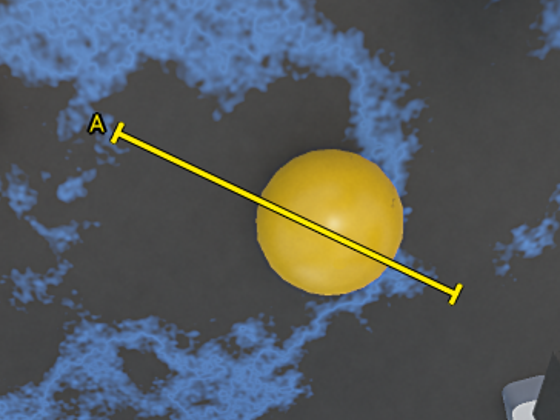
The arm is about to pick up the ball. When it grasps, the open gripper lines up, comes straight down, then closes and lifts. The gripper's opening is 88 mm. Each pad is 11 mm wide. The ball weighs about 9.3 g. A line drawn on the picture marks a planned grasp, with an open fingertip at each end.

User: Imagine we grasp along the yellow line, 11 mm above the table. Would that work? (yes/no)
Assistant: yes
